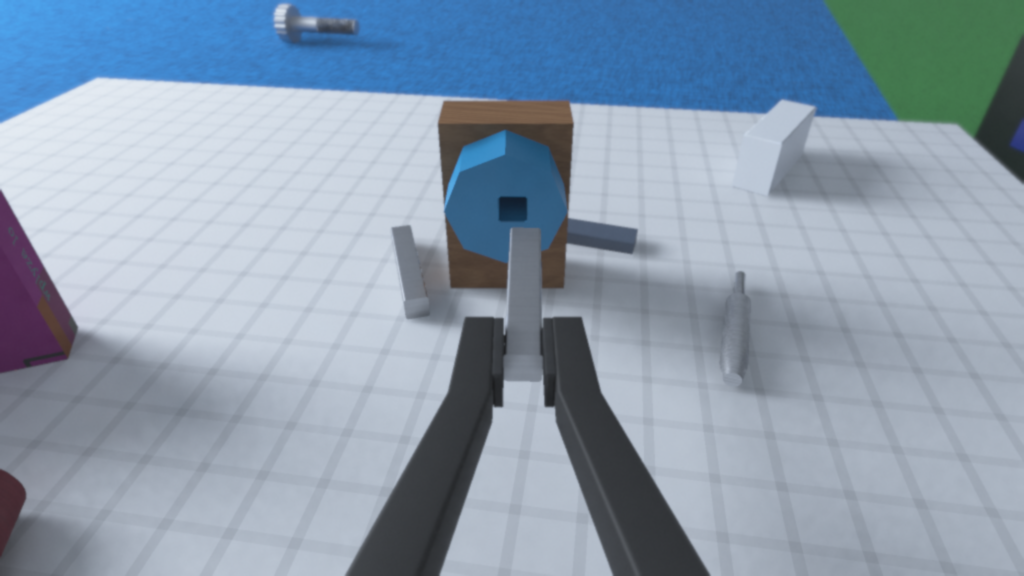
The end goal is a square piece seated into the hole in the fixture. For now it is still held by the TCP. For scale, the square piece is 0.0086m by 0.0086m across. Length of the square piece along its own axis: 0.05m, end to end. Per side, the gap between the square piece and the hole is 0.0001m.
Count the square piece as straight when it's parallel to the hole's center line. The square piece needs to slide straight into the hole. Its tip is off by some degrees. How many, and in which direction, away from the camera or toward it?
2 degrees, toward the camera.
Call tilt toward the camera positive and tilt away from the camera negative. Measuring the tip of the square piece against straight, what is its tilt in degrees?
+2°
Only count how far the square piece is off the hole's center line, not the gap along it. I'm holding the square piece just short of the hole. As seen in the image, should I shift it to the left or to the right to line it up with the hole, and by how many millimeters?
To the left, 3.7 mm
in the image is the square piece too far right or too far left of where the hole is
too far right
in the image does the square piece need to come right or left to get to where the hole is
left
